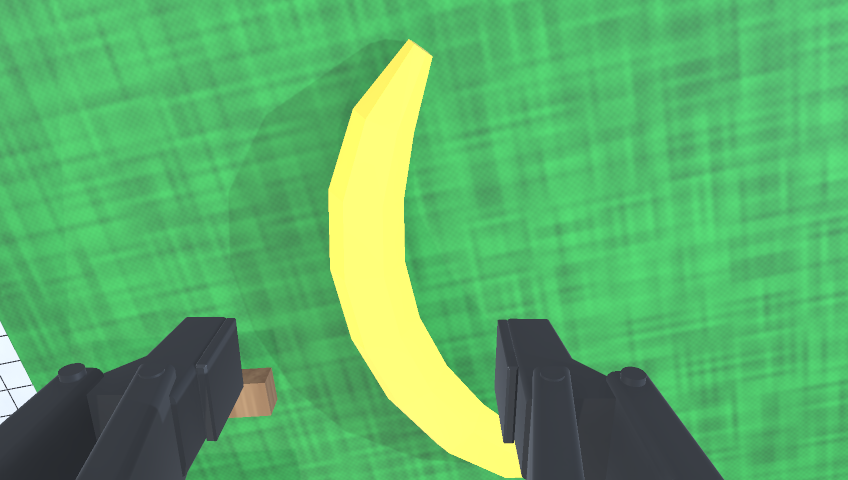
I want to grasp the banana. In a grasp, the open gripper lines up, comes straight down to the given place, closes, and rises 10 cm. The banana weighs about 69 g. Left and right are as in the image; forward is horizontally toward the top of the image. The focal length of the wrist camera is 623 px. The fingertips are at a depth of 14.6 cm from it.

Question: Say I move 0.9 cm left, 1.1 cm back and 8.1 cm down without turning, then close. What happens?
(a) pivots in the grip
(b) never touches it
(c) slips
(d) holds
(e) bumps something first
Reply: d

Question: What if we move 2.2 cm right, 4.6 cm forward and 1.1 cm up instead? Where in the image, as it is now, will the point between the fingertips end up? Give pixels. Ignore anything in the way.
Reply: (468, 176)

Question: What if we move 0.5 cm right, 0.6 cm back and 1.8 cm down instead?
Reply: (395, 338)
